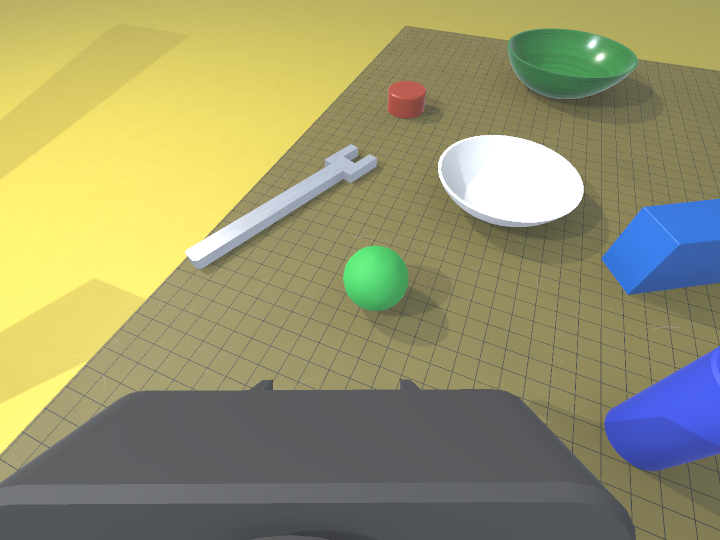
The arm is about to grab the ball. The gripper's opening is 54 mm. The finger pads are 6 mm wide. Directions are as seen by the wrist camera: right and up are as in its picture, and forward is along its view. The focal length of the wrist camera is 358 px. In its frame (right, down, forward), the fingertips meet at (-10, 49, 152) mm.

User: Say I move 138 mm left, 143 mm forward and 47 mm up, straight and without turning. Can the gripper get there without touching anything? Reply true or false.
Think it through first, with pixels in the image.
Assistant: Path of the gripper's tip: (336, 385) to (180, 272)
Height above the table: 79 mm to -4 mm
After 190 mm, a finger hits the table at (221, 280).
Answer: false

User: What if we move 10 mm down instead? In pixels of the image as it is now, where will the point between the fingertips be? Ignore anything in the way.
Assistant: (337, 409)

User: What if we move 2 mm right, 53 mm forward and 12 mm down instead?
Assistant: (346, 376)

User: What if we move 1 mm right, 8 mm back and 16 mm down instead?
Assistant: (336, 431)

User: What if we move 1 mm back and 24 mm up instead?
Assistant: (336, 329)

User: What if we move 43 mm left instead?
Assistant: (234, 385)

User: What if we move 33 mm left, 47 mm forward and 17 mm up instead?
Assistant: (282, 328)
